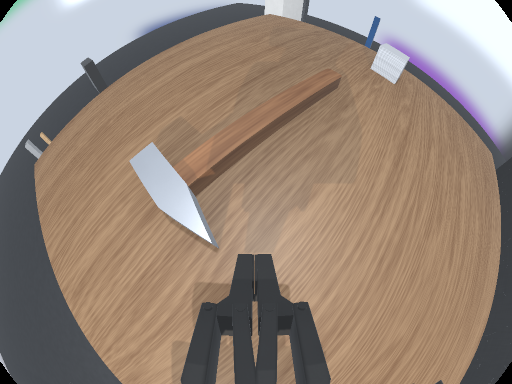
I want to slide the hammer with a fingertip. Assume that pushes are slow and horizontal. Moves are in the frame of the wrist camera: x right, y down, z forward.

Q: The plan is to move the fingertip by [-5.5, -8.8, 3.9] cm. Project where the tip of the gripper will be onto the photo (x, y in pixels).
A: [193, 149]

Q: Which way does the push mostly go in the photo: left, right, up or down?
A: up

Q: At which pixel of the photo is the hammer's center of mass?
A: [184, 175]

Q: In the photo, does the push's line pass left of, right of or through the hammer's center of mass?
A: Right of it

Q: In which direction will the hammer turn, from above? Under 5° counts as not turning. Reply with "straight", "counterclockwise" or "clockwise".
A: counterclockwise

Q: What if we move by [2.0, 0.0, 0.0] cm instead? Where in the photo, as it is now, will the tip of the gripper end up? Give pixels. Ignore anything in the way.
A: [284, 264]

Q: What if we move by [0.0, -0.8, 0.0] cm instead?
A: [254, 254]
